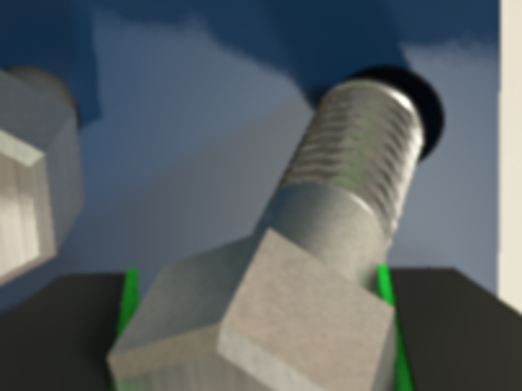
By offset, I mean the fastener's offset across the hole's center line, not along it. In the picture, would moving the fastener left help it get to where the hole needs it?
No
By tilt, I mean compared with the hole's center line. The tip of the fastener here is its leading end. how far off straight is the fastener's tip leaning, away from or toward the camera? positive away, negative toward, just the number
-7°
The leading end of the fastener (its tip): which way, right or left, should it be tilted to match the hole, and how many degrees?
Left, 13°
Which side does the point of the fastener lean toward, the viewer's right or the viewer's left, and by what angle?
The viewer's right, 13°
